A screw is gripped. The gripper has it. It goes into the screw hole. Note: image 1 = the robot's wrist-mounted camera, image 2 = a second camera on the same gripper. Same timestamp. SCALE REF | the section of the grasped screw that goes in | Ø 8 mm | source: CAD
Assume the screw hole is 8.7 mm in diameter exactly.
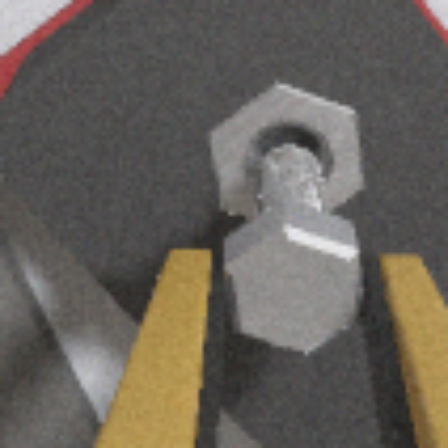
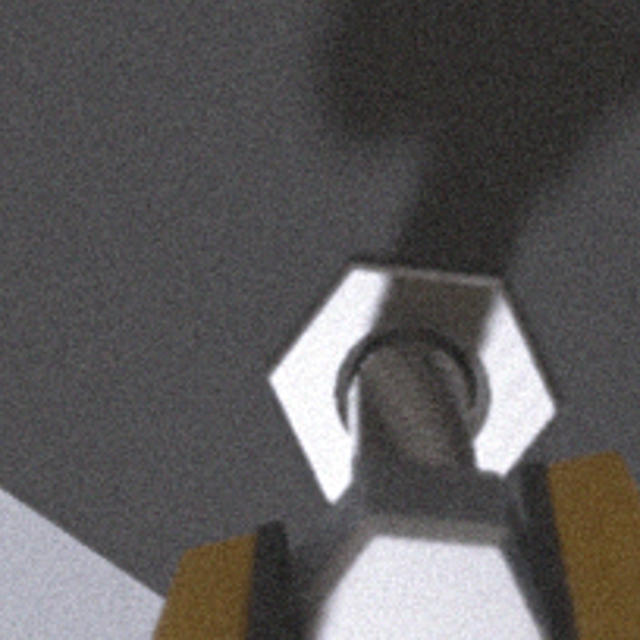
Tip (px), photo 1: (288, 175)
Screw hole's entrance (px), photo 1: (288, 162)
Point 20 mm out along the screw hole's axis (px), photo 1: (303, 236)
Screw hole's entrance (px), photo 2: (412, 394)
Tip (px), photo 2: (409, 395)
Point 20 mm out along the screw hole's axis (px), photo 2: (407, 565)
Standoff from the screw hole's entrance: 2 mm
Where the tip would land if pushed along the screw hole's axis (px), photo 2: (409, 382)
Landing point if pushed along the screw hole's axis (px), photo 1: (287, 169)
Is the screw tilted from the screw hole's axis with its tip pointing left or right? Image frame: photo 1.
Right
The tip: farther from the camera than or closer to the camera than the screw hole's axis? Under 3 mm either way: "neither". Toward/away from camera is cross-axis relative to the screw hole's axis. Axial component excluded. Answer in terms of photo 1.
neither
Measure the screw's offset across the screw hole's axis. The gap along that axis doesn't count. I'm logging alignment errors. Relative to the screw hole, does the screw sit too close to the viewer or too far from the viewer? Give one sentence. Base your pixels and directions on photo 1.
It sits too far from the viewer.
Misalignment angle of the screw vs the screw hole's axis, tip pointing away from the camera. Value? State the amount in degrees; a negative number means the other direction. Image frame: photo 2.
2
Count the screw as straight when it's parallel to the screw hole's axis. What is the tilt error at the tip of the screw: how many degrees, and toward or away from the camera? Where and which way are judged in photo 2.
2° away from the camera
